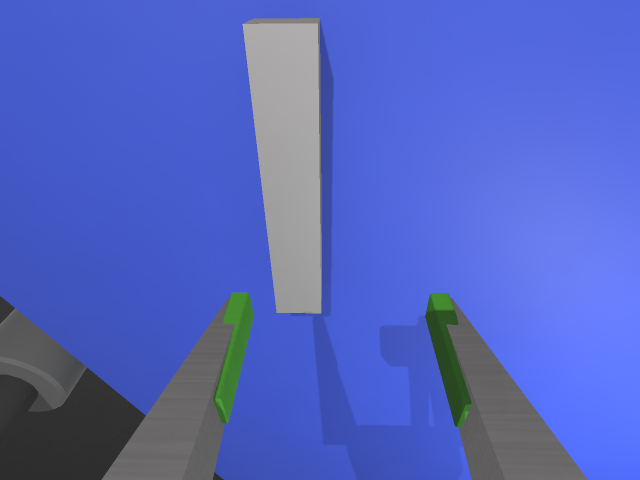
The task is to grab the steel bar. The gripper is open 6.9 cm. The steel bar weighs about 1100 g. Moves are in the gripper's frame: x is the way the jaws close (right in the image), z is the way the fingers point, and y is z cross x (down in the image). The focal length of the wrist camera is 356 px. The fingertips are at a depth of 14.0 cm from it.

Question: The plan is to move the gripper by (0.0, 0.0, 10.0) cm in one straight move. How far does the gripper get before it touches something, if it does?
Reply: About 7.4 cm
